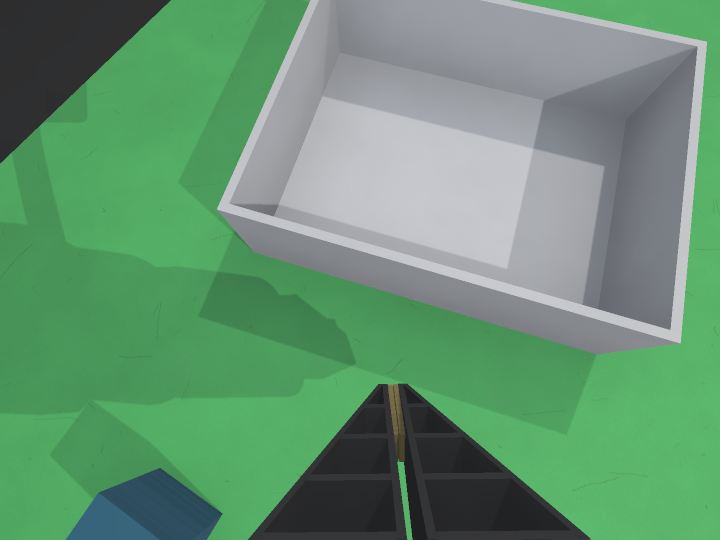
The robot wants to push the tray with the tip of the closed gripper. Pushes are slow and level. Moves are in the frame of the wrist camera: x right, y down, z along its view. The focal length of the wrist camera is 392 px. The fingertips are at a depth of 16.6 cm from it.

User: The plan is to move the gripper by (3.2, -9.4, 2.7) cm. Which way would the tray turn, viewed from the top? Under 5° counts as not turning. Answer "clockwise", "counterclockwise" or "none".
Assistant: none
